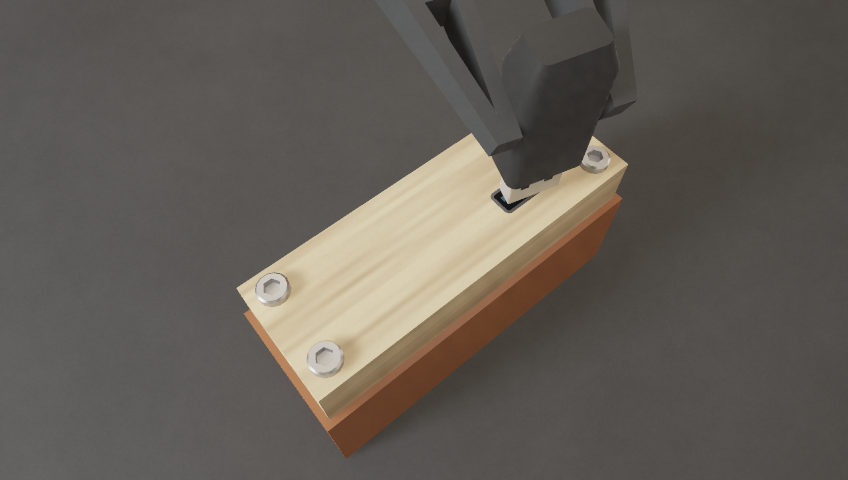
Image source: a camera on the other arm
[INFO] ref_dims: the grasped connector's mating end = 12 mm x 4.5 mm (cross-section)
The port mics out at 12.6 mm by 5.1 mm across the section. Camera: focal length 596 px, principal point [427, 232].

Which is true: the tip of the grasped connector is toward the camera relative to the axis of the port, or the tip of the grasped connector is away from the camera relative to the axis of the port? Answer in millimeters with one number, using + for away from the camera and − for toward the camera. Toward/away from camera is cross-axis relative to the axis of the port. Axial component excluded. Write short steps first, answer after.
Leading end at [528, 186], port at [521, 188]
Gap along the axis ≈ 3.0 mm
Pushed straight in, it lands at [526, 194]
Its miss has a component of 4.5 px toward the camera
Scale that way ≈ 3.71 px/mm
Offset = 4.5 / 3.71 = 1.2 mm
Final answer: -1.2
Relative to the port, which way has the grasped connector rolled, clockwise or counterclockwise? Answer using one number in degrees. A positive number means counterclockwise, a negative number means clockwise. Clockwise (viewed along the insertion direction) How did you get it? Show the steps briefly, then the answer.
Across its leading end, its midline runs from [503, 196] to [554, 176]
Matched to the port, that would run from [508, 202] to [549, 170]
So it's rolled about 18° clockwise
Final answer: -18
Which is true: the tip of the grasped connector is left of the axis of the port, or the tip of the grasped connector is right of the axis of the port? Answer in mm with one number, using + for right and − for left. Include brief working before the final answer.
Leading end at [528, 186], port at [521, 188]
Gap along the axis ≈ 3.0 mm
Pushed straight in, it lands at [526, 194]
Its miss has a component of 6.5 px right
Scale that way ≈ 4.6 px/mm
Offset = 6.5 / 4.6 = 1.4 mm
Final answer: +1.4
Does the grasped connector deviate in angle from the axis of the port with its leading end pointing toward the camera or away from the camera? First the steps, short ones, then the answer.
If it were straight, the grasped connector would be seen about 36° from end-on
It's seen about 28° from end-on
Its top leans 36 - 28 = 8° toward the camera, so its leading end points away from the camera
Final answer: away
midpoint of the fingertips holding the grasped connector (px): [562, 128]
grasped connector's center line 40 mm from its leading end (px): [560, 65]
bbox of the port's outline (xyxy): [492, 167, 549, 211]
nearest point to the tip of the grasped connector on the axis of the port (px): [523, 180]
